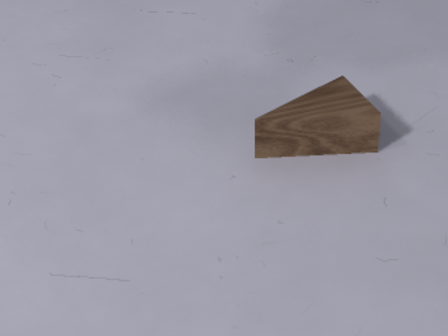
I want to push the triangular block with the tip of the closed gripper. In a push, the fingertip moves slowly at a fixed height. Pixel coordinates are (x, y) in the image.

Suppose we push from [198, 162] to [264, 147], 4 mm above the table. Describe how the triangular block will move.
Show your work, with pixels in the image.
In the image, it goes mostly right.
The center of mass is at [325, 121]. Projected to the push's height, it's at [325, 133].
The push's line passes through the center of mass.
Pushing right, through the center of mass, slides it with almost no turn.
Answer: It slides along with almost no turn.
